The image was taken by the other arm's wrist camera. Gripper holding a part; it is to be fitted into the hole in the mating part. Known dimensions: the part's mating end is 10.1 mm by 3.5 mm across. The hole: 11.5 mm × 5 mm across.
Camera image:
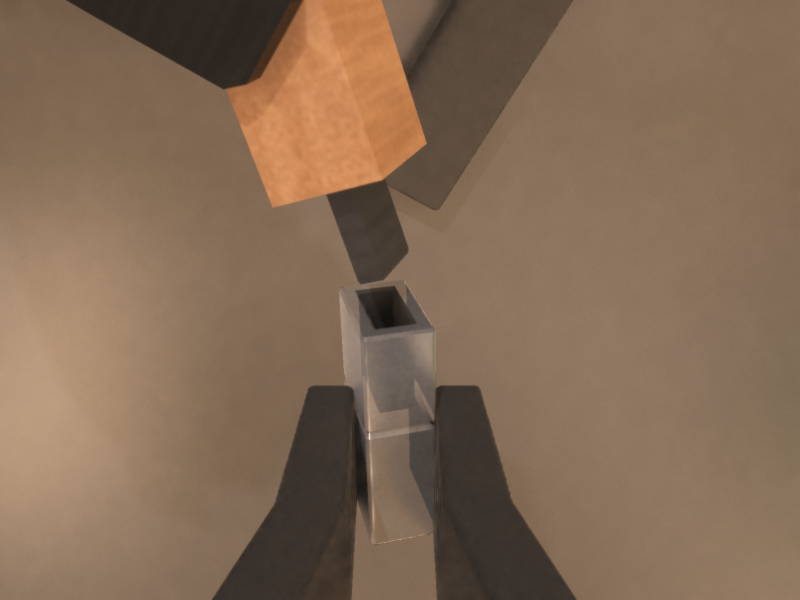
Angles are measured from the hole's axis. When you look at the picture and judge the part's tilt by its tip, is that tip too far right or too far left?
The tip is too far right.
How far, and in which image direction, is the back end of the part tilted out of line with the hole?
17° to the left
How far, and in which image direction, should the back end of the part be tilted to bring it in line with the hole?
17° to the right
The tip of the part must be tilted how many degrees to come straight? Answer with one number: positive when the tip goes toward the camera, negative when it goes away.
-7°
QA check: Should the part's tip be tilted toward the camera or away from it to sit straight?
The tip should be tilted 7° away from the camera.
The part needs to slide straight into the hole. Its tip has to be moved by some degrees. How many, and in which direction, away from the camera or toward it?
7 degrees, away from the camera.
